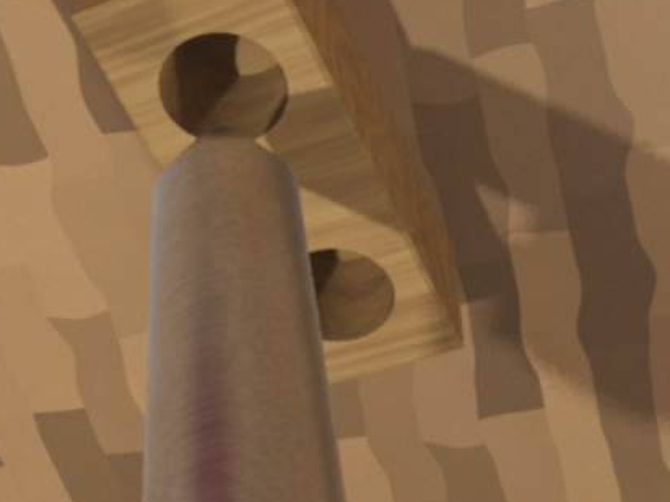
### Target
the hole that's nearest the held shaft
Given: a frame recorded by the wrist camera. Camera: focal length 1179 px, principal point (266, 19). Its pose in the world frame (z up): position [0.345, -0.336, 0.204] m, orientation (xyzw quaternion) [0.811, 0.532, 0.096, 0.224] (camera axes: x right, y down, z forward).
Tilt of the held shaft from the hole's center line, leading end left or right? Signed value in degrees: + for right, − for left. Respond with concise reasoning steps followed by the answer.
Leading end at (222, 151)
50 mm back along its center line: (238, 405)
If it were straight, that would be at (171, 402)
The difference has a component of 65.8 px right
At about 8.88 px/mm, that's 65.8 / 8.88 = 7.4 mm
Its rear end leans asin(7.4 / 50) = 9° that way, so its leading end points left
Final answer: -9
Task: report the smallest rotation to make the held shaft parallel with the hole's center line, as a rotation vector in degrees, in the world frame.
[8, -4, 0]
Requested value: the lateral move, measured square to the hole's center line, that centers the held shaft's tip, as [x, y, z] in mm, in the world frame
[-1.1, -1.6, 0.0]
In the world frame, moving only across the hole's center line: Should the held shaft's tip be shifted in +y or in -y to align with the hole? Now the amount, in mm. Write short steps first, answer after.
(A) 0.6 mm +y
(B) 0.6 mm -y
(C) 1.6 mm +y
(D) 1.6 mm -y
Move right ≈ -2.0 mm, along [0.58, 0.81, 0.00]
Move away from the camera ≈ 0.0 mm, along [0.81, -0.58, 0.00]
y: -2.0 × 0.81 + 0.0 × -0.58 = -1.6 mm
Final answer: D
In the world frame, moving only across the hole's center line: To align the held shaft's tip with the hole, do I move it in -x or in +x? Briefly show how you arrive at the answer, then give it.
Move right ≈ -2.0 mm, along [0.58, 0.81, 0.00]
Move away from the camera ≈ 0.0 mm, along [0.81, -0.58, 0.00]
x: -2.0 × 0.58 + 0.0 × 0.81 = -1.2 mm
Final answer: -x
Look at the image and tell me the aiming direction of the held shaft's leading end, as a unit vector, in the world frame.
[-0.07, -0.13, -0.99]
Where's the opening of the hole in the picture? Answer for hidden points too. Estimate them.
(223, 89)
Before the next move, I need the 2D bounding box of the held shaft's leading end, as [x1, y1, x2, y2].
[193, 126, 252, 175]
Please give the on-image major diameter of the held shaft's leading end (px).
60 px
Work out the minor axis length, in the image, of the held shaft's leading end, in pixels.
49 px
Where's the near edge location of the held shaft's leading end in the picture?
(228, 126)
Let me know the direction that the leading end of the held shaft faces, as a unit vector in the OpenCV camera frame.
[-0.07, -0.47, 0.88]
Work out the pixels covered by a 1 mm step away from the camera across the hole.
5.2
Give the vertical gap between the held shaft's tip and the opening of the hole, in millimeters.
17.2 mm
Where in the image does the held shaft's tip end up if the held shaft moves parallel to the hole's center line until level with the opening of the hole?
(234, 92)
